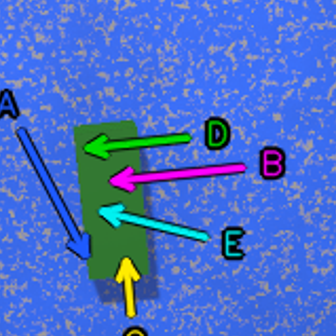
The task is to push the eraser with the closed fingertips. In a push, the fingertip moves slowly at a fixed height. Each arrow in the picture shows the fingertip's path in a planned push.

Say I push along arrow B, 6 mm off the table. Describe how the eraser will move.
It slides, and turns counterclockwise by about 20° (seen from above).
